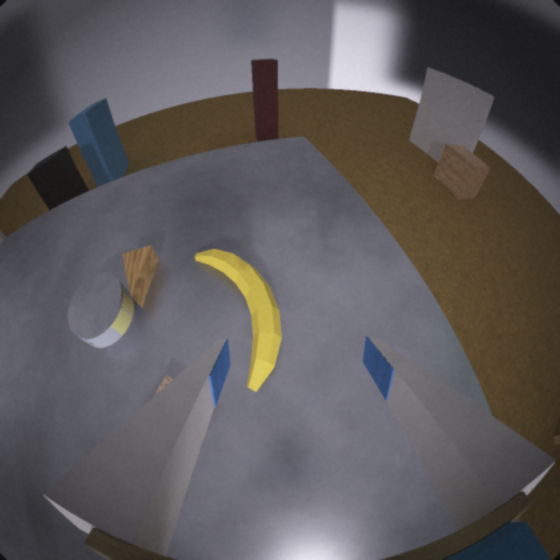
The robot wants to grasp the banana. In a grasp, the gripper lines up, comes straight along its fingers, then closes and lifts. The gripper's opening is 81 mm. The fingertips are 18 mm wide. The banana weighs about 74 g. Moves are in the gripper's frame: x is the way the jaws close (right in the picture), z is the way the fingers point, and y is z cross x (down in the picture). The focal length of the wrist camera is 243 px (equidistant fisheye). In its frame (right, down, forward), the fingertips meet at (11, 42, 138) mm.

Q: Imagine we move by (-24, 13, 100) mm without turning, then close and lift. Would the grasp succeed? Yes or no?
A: Yes
